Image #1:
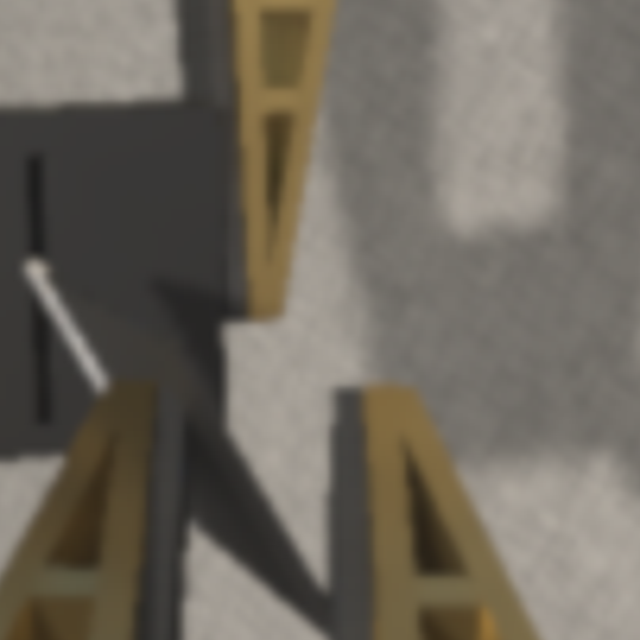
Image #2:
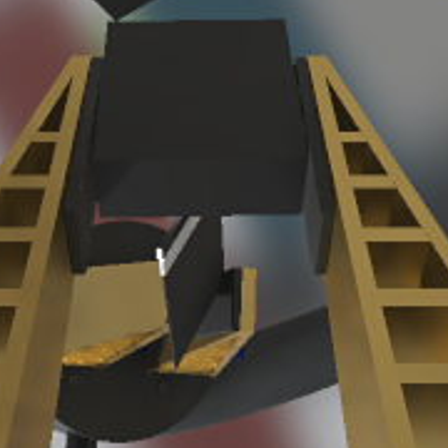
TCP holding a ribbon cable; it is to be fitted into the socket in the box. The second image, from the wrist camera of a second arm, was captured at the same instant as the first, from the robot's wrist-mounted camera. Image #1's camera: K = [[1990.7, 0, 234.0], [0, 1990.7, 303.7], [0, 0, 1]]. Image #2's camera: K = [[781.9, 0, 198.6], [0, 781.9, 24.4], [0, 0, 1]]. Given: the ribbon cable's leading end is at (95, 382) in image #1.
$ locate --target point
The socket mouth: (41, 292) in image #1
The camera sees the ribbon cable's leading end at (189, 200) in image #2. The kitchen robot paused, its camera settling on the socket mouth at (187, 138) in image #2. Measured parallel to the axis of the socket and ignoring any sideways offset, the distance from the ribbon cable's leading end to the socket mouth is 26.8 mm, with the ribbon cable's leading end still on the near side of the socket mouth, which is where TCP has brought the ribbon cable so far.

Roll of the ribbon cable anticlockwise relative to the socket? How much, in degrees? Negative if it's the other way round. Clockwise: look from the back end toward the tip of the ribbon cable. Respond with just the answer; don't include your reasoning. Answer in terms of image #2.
28
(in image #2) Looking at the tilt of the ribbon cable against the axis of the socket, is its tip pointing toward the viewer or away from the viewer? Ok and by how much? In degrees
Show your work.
Tip at (189, 200)
50 mm back along its center line: (200, 317)
If it were straight, that would be at (191, 317)
The difference has a component of 0.9 px toward the viewer
At about 3.37 px/mm, that's 0.9 / 3.37 = 0.3 mm
Its back end leans asin(0.3 / 50) = 0° that way
Answer: 0 degrees
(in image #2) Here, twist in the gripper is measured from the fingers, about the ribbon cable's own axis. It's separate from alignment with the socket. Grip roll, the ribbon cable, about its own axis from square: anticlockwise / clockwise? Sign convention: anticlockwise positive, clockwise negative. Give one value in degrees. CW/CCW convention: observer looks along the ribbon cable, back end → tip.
31
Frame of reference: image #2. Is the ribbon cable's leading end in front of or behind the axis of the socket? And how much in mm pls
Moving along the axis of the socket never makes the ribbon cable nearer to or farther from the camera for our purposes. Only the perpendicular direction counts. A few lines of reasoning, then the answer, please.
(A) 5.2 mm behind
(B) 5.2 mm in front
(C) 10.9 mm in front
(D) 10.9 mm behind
Image #2: tip at (189, 200), socket at (187, 138)
Image #1: tip at (95, 382), socket at (41, 292)
Let g be the gap along the axis, d the offset away from image #2's camera, and s the offset to the right in image #2
s ≈ 0.4 mm
In image #2 it looks 14.4 mm out along the axis: 0.68 g - 0.73 d = 14.4
In image #1 it looks 9.9 mm out along the axis: 0.23 g + 0.67 d + 0.7 s = 9.9
Solving: g = 26.7 mm, d = 5.2 mm
Answer: A
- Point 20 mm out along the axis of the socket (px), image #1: (75, 320)
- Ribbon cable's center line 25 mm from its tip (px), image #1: (167, 434)
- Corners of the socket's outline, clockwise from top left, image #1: (27, 156), (43, 156), (54, 423), (39, 425)
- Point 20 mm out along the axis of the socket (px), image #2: (188, 200)
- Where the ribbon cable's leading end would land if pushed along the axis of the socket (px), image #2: (189, 120)
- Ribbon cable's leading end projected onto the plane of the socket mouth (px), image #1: (47, 337)
